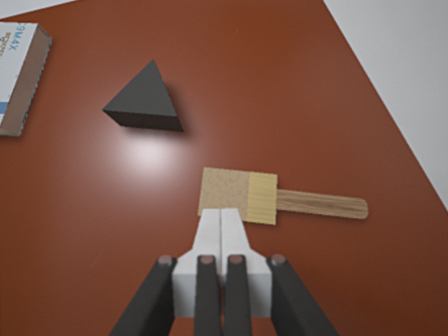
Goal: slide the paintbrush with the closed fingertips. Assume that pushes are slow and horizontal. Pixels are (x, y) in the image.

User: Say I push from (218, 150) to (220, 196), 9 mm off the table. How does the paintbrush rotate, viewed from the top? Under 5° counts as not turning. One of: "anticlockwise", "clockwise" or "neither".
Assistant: anticlockwise
